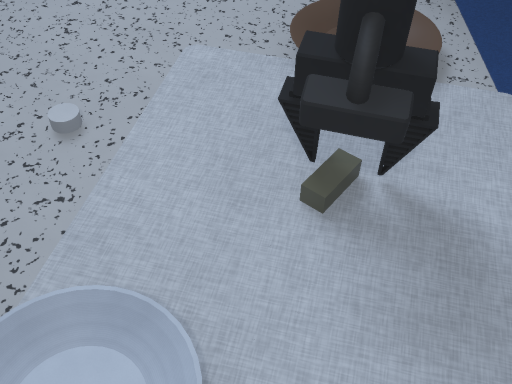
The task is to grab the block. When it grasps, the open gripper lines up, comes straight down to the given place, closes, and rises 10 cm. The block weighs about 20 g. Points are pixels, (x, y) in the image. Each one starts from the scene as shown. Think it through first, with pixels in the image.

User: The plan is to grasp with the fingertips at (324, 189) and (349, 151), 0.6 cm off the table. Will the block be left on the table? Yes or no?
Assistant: Way in: a finger hits the block at (327, 183).
Answer: Yes

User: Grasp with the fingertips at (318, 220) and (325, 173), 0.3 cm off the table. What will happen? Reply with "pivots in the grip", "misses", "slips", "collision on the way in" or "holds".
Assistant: Way in: a finger hits the block at (329, 157).
Answer: collision on the way in

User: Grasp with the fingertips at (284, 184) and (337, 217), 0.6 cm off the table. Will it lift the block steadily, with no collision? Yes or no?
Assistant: Way in: clear.
The fingers overlap it by 1.3 cm from their tips.
Width at the pads: 2.1 cm
Once gripped, the pads press on it head-on.
Weight: about 20 g
Center of mass: (331, 179), 2.6 cm horizontally from the middle of where it's gripped
The pads can hold that.
Answer: Yes

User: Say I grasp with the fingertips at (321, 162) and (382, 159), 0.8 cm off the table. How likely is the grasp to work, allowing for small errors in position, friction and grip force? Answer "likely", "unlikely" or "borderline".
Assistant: Way in: clear.
The fingers overlap it by 1.1 cm from their tips.
They only catch its edge, so the first finger pushes it aside.
Answer: unlikely

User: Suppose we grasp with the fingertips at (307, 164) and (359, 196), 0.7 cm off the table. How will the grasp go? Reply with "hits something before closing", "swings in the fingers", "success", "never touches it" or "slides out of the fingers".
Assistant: Way in: clear.
The fingers overlap it by 1.1 cm from their tips.
Width at the pads: 2.2 cm
Once gripped, the pads press on it head-on.
Weight: about 20 g
Center of mass: (331, 179), 0.2 cm horizontally from the middle of where it's gripped
The pads can hold that.
Answer: success

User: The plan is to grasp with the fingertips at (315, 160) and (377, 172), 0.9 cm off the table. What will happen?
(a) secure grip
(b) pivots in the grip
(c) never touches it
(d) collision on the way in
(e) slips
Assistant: Way in: clear.
The fingers overlap it by 1.0 cm from their tips.
Width at the pads: 2.6 cm
Once gripped, the pads press on it about 10° from head-on.
Weight: about 20 g
Center of mass: (331, 179), 2.2 cm horizontally from the middle of where it's gripped
The pads can hold that.
Answer: a
